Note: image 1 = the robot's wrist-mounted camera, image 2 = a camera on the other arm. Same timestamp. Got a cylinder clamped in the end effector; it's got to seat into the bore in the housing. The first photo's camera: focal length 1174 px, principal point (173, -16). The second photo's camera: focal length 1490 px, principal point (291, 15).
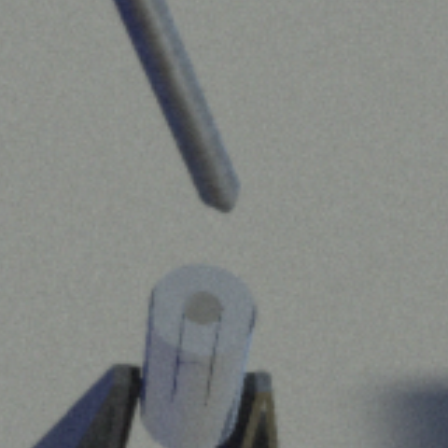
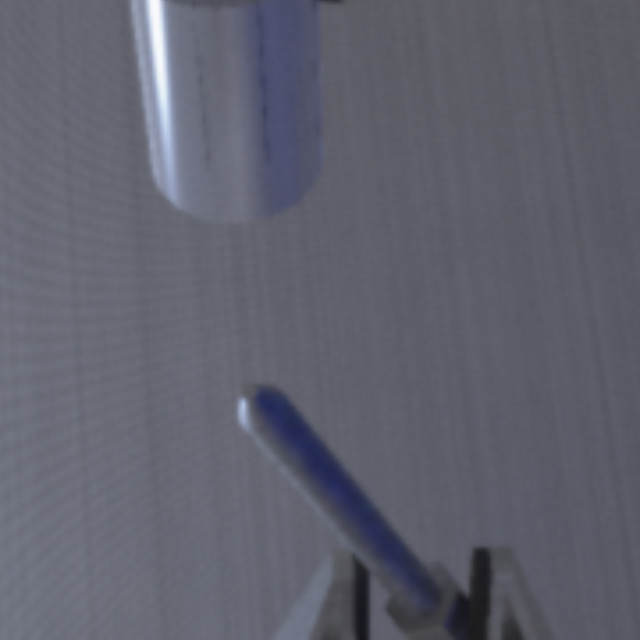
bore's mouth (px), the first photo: (202, 307)
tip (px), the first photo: (227, 207)
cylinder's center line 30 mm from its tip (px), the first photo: (162, 55)
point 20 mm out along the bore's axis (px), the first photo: (213, 231)
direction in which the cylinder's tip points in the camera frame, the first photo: [0.30, 0.77, 0.57]
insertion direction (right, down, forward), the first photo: [-0.07, 0.77, 0.63]
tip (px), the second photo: (249, 392)
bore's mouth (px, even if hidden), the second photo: (237, 159)
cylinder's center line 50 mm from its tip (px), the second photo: (398, 570)
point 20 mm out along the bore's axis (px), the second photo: (247, 282)
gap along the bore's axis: 32.7 mm
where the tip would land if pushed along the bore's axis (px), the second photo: (233, 200)
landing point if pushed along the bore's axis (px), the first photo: (207, 338)

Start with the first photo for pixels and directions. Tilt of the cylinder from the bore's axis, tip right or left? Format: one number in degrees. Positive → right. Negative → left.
+22

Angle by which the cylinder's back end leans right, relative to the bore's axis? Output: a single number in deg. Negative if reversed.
-22

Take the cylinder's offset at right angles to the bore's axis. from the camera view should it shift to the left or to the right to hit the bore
to the left

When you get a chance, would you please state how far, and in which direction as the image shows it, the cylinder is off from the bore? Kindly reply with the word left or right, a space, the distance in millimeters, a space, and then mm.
right 1.4 mm

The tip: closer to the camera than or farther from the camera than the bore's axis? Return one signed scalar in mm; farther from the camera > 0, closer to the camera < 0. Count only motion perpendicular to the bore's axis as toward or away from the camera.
-5.7

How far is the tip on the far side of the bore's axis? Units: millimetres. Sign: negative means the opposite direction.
-5.7

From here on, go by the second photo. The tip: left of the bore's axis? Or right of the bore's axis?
left

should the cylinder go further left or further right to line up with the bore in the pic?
further right

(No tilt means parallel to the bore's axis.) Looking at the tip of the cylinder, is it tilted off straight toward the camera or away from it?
Toward
